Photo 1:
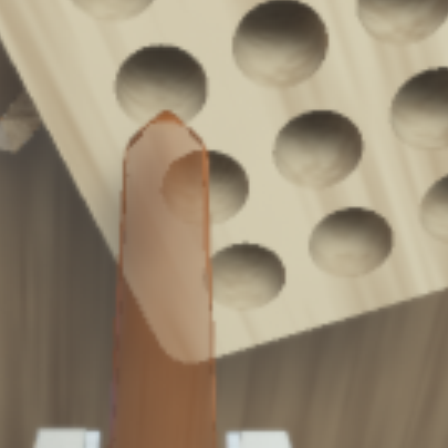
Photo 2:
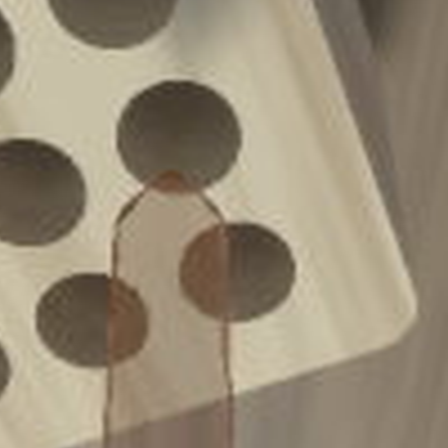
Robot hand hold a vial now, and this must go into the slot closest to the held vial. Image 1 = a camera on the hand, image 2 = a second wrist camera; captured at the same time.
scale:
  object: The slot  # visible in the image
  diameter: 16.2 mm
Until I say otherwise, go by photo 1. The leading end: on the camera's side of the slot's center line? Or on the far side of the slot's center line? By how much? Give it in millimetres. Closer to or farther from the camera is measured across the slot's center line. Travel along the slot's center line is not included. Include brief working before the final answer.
Photo 1: leading end at (166, 119), slot at (161, 88)
Photo 2: leading end at (170, 182), slot at (178, 138)
Let g be the gap along the axis, d the offset away from photo 1's camera, and s the offset to the right in photo 1
s ≈ 0.9 mm
In photo 1 it looks 4.9 mm out along the axis: 0.49 g + 0.87 d = 4.9
In photo 2 it looks 5.2 mm out along the axis: 0.49 g - 0.87 d - 0.01 s = 5.2
Solving: g = 10.3 mm, d = -0.2 mm
Final answer: Camera's side, 0.2 mm

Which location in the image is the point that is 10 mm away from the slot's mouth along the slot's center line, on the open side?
(160, 119)

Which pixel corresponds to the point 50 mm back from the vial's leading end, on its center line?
(164, 308)

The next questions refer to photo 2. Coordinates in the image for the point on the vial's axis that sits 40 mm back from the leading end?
(168, 377)

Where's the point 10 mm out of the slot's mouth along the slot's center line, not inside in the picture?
(178, 179)

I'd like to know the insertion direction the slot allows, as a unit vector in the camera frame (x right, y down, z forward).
[0.00, -0.72, 0.69]

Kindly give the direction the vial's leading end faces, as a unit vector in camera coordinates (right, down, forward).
[0.00, -0.72, 0.69]

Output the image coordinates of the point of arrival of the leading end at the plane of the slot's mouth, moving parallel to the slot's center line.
(171, 139)

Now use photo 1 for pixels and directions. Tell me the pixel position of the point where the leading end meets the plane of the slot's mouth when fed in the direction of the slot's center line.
(166, 87)
